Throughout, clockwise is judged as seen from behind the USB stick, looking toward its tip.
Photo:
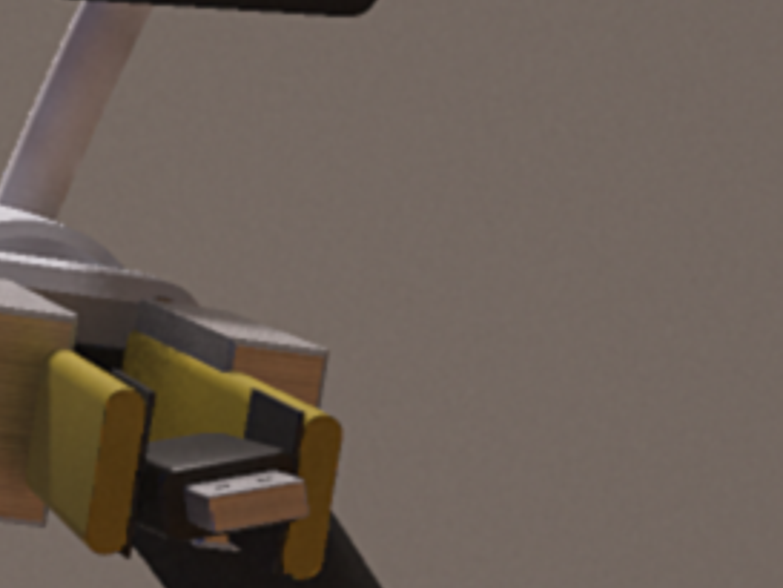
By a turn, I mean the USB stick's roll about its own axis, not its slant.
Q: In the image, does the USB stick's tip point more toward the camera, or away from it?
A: toward
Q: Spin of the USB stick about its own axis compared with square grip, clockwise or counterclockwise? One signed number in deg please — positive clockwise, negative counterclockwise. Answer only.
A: 16
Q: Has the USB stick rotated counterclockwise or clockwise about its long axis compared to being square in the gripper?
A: clockwise
